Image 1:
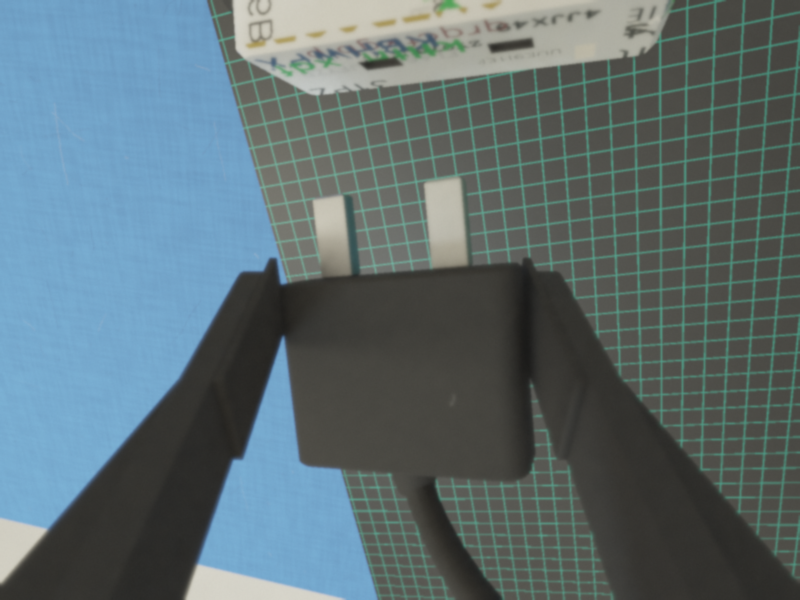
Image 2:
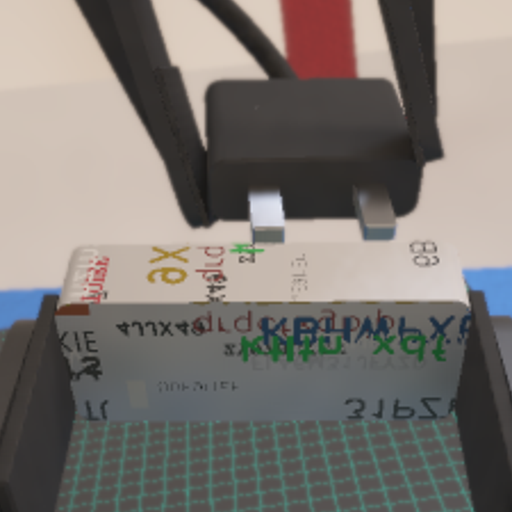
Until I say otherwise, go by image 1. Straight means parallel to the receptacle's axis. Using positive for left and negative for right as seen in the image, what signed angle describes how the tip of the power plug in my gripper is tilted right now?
4°
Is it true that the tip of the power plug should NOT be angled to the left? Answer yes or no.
yes
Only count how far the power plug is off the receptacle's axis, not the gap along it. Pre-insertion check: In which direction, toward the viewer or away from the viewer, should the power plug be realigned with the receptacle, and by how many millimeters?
Toward the viewer, 4.6 mm
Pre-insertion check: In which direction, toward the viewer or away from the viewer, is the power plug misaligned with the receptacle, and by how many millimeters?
Away from the viewer, 4.6 mm
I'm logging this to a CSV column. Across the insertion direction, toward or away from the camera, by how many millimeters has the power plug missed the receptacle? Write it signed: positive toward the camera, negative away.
-4.6
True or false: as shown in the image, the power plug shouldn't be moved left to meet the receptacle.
True
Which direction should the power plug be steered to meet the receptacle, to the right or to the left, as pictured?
It should be steered to the right.
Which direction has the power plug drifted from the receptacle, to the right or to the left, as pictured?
It has drifted to the left.
